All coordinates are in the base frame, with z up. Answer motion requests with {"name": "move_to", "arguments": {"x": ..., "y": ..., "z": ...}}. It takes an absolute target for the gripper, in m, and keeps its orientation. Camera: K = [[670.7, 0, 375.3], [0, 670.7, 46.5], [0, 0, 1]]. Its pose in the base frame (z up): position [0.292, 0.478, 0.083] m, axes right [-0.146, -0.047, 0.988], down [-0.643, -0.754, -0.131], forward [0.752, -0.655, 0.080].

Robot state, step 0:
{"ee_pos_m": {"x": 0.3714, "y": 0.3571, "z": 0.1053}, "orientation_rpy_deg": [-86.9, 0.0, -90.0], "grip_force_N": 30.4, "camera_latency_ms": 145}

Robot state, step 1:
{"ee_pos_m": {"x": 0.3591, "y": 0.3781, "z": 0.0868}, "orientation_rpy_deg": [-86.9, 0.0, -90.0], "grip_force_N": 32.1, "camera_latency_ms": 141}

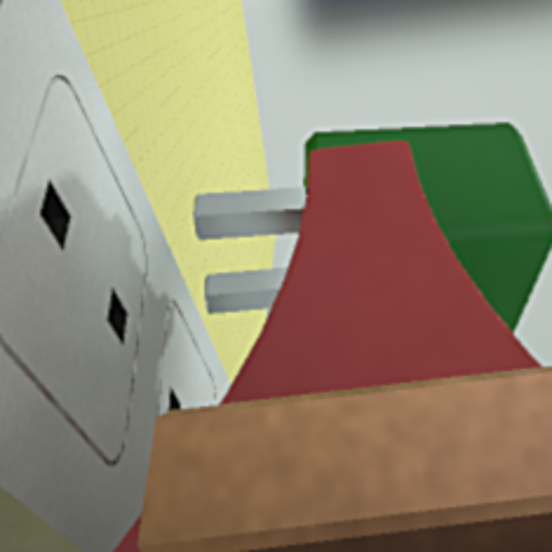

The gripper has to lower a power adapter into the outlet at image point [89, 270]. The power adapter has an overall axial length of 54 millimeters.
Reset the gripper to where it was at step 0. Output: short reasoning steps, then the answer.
Now at {"x": 0.3591, "y": 0.3781, "z": 0.0868}
Move by {"x": 0.0123, "y": -0.0210, "z": 0.0185}
x: 0.3591 + 0.0123 = 0.3714
y: 0.3781 - 0.0210 = 0.3571
z: 0.0868 + 0.0185 = 0.1053
=> {"name": "move_to", "arguments": {"x": 0.3714, "y": 0.3571, "z": 0.1053}}
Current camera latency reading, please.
141 ms
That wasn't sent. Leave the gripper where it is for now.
{"name": "move_to", "arguments": {"x": 0.3591, "y": 0.3781, "z": 0.0868}}
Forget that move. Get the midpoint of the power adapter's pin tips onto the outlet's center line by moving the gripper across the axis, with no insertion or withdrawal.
{"name": "move_to", "arguments": {"x": 0.3426, "y": 0.4039, "z": 0.0868}}
